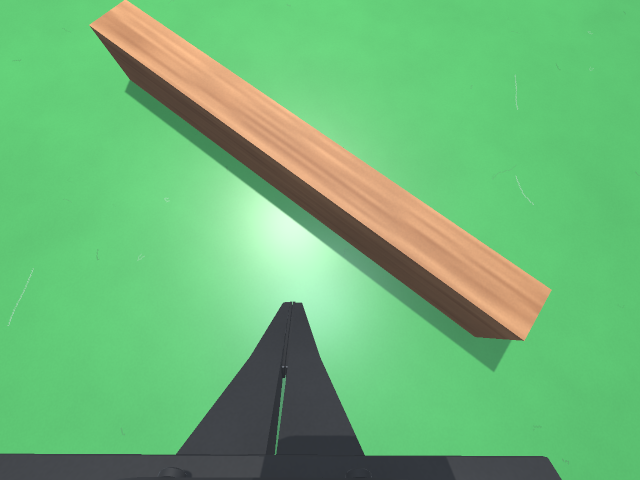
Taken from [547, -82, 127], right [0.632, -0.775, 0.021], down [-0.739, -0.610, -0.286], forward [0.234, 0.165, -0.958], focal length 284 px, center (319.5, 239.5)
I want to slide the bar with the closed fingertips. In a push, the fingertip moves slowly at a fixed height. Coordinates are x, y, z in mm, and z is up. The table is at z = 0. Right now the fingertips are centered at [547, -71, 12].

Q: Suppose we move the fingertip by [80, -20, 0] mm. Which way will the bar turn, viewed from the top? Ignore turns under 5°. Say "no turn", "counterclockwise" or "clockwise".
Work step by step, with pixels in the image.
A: The push goes from [292, 306] to [443, 192].
In the image, it goes mostly right.
The center of mass is at [292, 160].
The push's line passes below the center of mass.
Pushing right, below the center of mass, turns it counterclockwise.
Answer: counterclockwise

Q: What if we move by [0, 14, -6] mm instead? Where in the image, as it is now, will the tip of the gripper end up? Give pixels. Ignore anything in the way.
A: [268, 285]
